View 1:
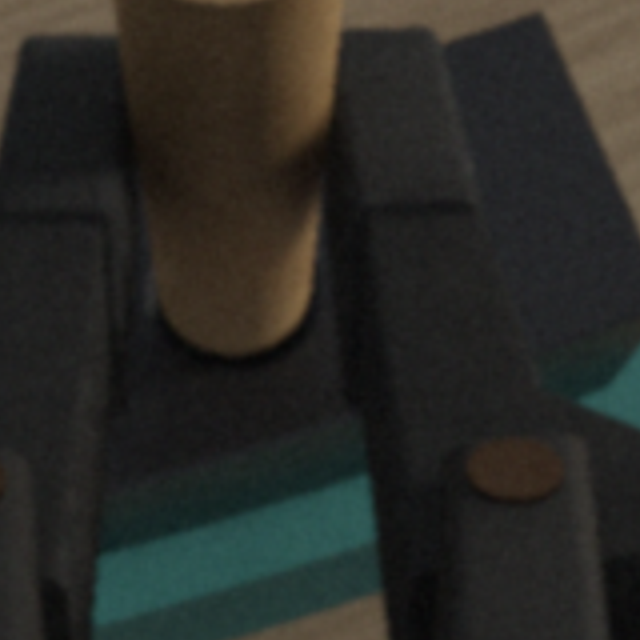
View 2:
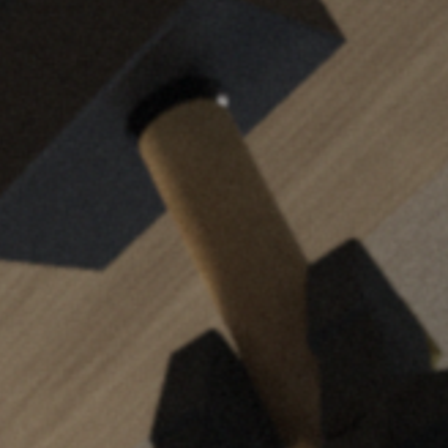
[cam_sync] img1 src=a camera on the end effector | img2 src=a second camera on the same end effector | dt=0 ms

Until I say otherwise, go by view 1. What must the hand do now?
It's lined up and straight, so slide it straight in.
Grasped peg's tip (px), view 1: (233,281)
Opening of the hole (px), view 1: (233,291)
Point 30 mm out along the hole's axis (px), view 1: (231,186)
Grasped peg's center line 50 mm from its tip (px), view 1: (229,74)
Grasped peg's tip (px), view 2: (184,131)
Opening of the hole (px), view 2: (176,113)
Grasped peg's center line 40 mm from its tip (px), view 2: (306,369)
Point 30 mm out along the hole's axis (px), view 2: (263,285)
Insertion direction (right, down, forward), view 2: [-0.45, -0.76, 0.47]
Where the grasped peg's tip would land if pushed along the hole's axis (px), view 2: (175,113)
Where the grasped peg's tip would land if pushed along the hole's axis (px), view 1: (233,291)
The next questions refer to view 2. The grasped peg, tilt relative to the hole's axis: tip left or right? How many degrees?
Right, 0.1°
